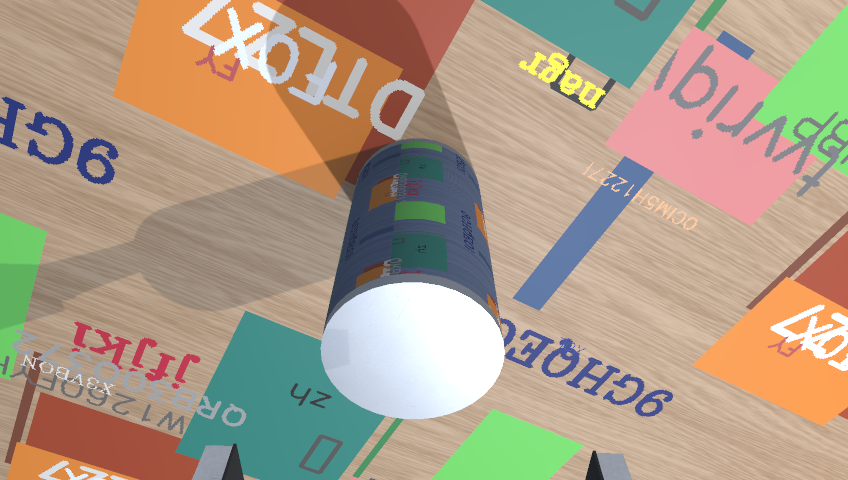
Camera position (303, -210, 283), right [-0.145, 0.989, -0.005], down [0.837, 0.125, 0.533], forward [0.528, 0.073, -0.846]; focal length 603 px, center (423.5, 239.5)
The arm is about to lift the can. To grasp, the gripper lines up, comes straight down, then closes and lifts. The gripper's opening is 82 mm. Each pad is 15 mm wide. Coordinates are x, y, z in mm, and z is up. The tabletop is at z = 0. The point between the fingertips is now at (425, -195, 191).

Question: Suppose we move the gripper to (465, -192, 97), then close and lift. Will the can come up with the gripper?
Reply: Yes.

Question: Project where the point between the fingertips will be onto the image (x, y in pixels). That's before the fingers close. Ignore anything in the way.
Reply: (413, 335)

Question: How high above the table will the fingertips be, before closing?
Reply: 97 mm

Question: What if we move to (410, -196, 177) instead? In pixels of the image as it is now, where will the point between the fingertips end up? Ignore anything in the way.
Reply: (419, 379)

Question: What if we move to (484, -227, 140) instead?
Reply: (305, 443)

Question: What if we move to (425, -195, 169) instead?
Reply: (416, 397)

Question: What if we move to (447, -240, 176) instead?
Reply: (240, 457)

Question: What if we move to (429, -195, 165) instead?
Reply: (416, 396)

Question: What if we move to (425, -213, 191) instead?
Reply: (340, 460)

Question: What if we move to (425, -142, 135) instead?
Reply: (580, 336)

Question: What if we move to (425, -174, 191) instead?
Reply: (501, 476)
